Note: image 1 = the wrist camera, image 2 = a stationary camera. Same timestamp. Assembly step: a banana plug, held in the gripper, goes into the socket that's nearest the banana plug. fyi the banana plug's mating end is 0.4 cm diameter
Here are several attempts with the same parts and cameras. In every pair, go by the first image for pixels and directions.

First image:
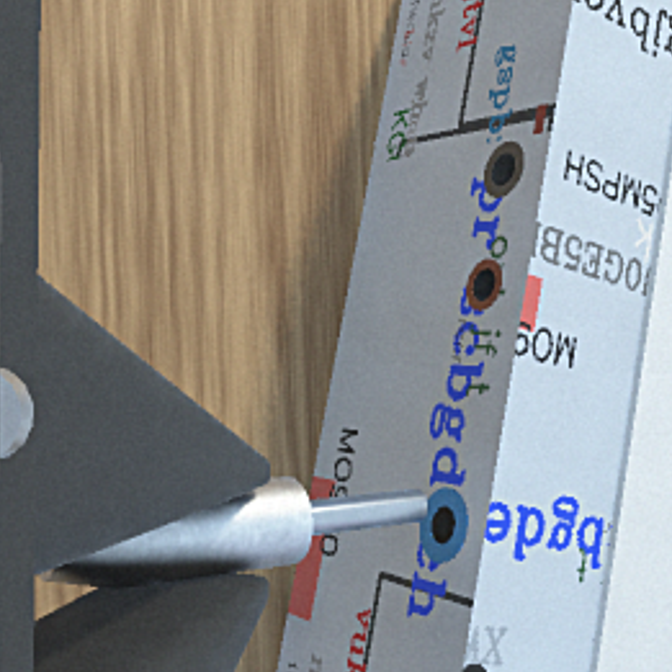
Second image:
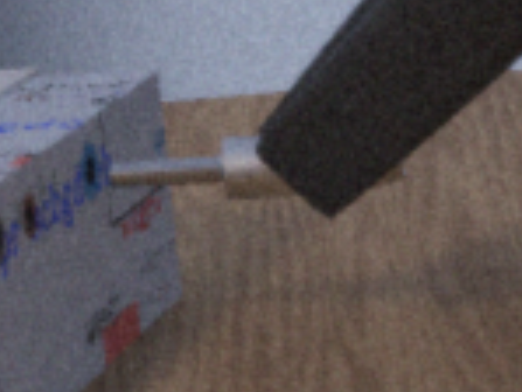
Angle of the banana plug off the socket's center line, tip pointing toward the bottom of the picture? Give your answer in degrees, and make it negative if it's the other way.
-12
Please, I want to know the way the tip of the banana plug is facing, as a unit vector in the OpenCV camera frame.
[0.79, 0.01, 0.61]

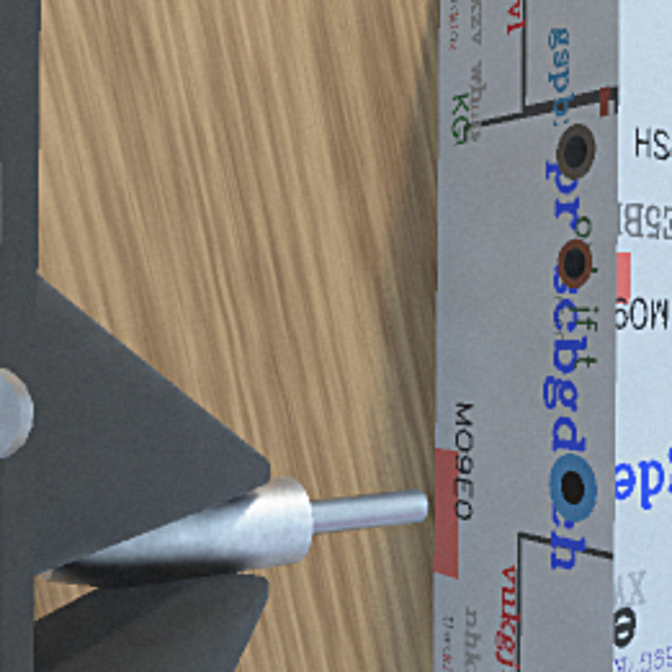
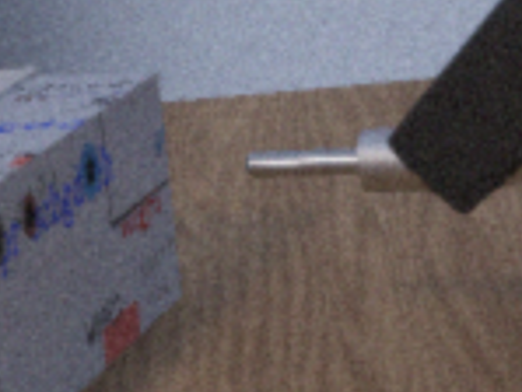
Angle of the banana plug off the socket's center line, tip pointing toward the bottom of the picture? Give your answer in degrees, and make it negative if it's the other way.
0
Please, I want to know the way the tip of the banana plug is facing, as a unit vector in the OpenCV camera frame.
[0.79, 0.01, 0.61]

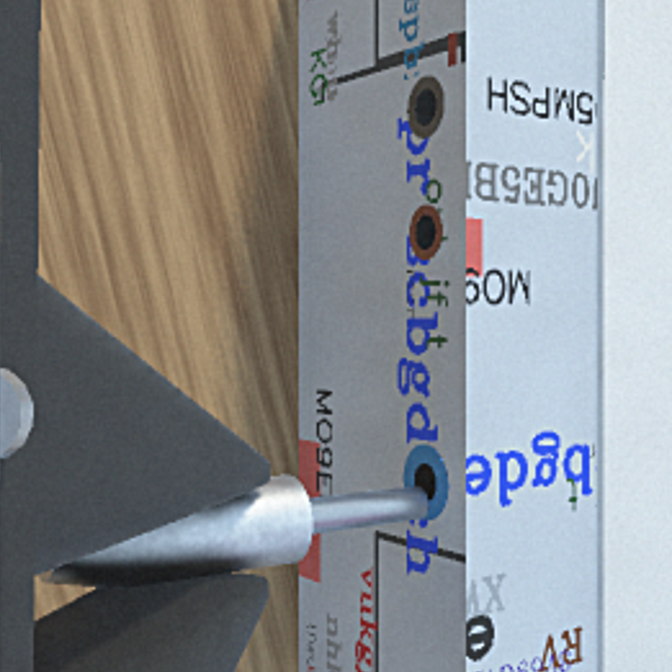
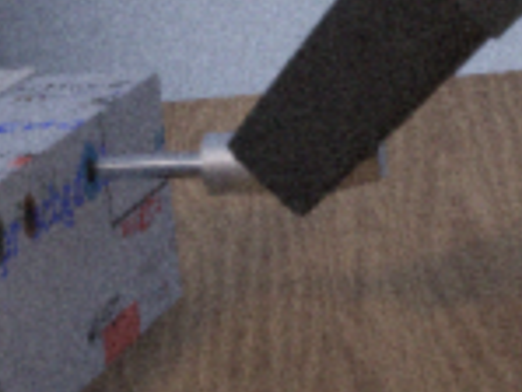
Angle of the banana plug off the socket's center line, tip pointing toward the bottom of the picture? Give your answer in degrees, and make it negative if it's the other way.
0
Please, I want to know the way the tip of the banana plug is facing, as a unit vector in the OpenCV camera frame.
[0.79, 0.00, 0.61]

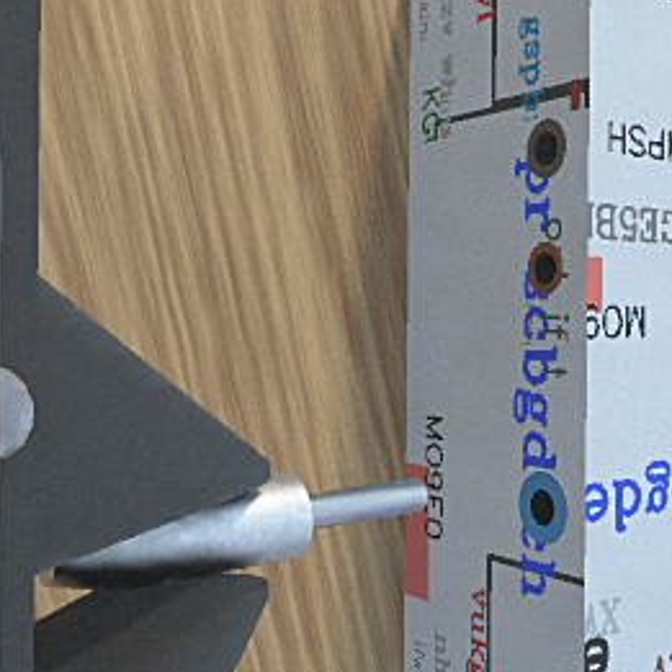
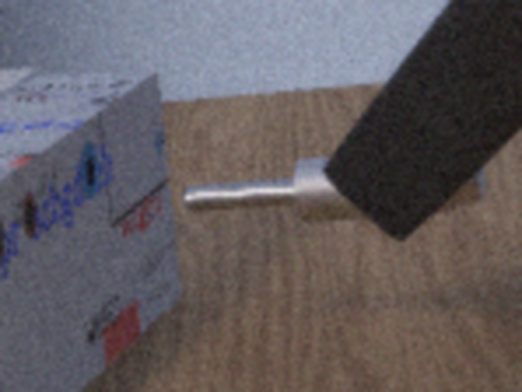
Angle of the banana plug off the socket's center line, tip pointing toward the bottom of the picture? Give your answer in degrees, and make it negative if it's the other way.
-3
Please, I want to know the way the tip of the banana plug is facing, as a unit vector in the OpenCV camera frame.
[0.79, -0.03, 0.61]
